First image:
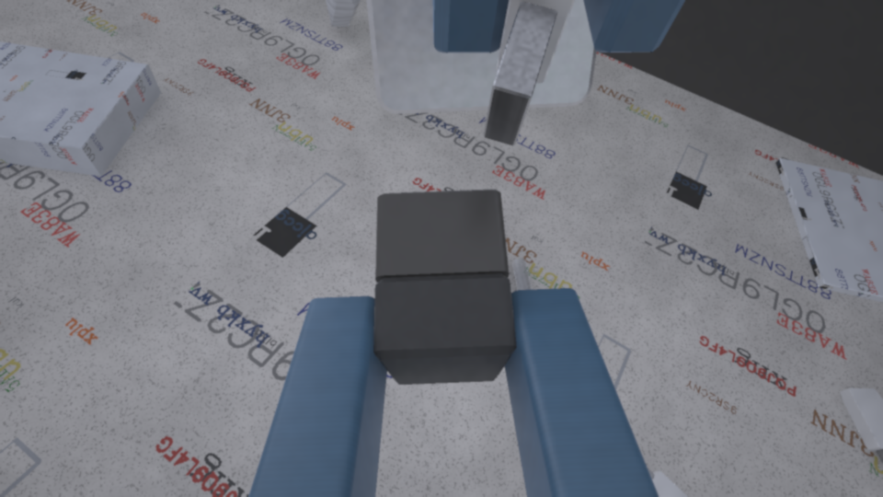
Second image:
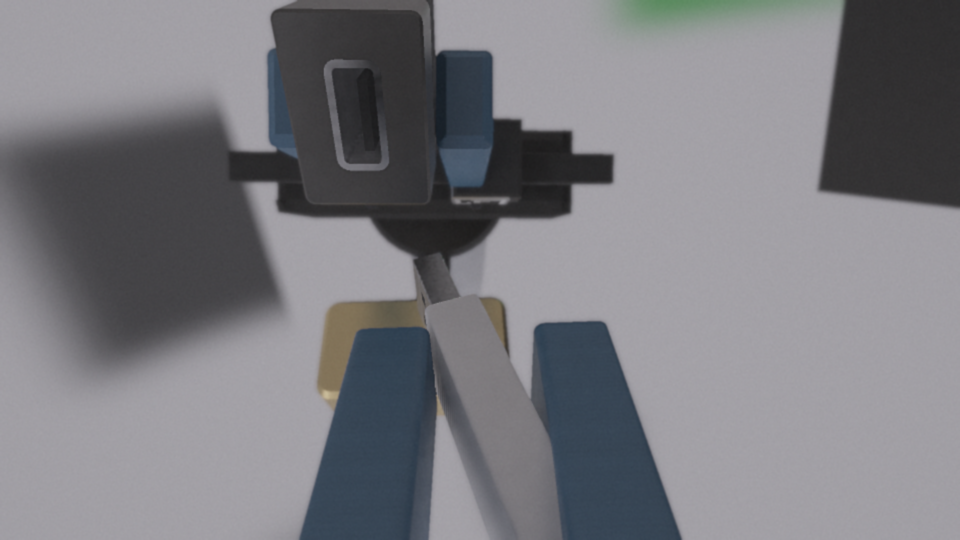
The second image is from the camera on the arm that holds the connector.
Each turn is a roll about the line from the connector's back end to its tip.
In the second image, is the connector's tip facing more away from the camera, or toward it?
away

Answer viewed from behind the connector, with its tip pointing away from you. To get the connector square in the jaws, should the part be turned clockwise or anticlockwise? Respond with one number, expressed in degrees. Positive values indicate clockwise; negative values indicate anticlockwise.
-2

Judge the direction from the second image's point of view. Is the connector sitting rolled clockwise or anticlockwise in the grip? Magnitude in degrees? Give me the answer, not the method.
clockwise, 2°
